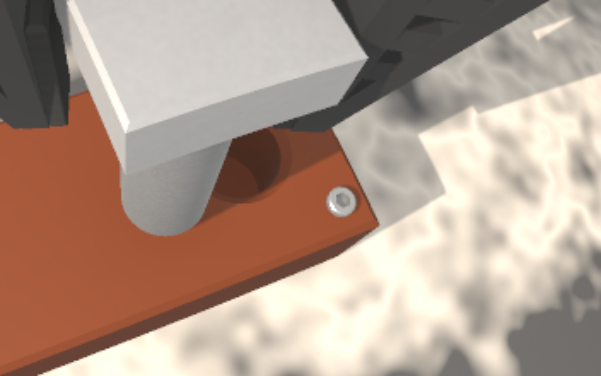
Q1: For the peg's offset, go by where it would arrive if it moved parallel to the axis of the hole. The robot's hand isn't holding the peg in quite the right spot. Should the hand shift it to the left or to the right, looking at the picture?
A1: It should shift it to the right.
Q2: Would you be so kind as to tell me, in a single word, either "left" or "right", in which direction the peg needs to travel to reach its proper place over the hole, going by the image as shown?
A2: right
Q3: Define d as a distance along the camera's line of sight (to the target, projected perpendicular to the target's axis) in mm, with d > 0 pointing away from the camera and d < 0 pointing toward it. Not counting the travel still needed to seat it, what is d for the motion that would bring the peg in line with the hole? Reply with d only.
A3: 11
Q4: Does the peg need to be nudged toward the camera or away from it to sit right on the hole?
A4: Away from it
